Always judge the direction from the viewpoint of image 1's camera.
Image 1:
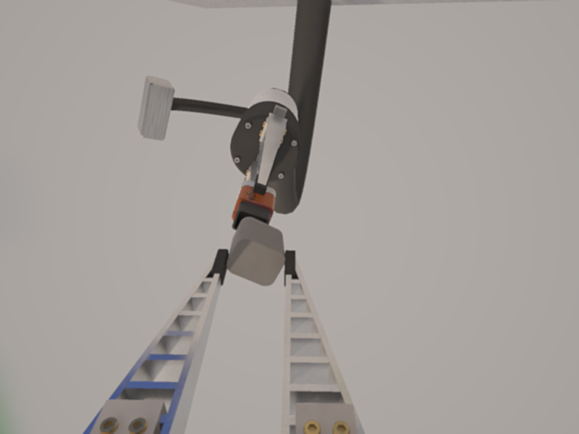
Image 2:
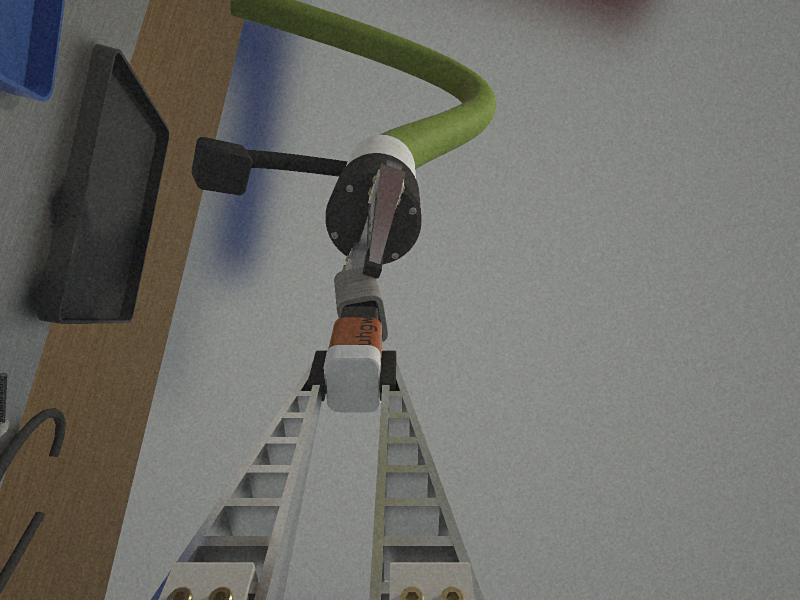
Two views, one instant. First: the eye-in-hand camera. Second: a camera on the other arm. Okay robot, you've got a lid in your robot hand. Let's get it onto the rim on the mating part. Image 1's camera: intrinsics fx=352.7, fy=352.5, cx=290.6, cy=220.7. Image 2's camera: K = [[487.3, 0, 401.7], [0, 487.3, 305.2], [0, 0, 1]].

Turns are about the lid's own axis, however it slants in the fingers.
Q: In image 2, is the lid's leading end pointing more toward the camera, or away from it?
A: toward
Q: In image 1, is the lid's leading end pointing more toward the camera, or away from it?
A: away
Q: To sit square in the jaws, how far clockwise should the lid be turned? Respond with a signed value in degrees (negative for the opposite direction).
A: -27
